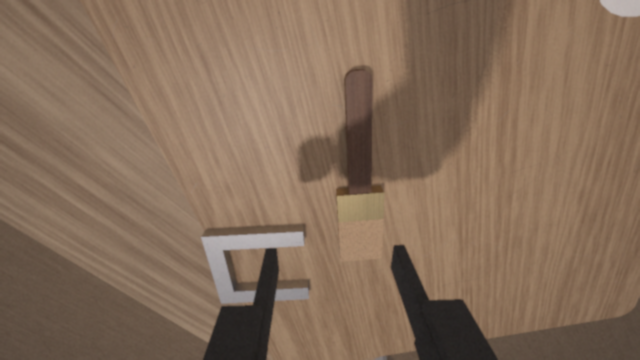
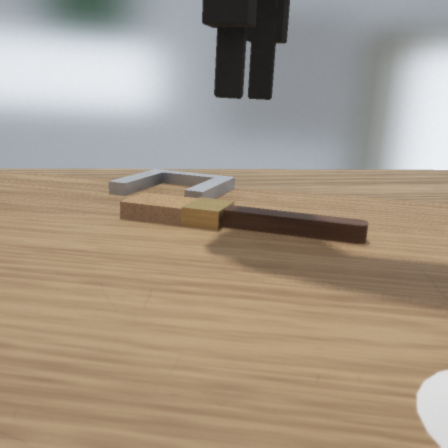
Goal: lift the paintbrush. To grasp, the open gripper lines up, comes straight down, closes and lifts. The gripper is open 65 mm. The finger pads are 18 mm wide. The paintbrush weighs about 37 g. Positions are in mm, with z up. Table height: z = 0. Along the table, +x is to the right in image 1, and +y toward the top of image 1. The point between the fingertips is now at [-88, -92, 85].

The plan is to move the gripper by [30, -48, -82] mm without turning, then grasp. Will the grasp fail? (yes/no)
no
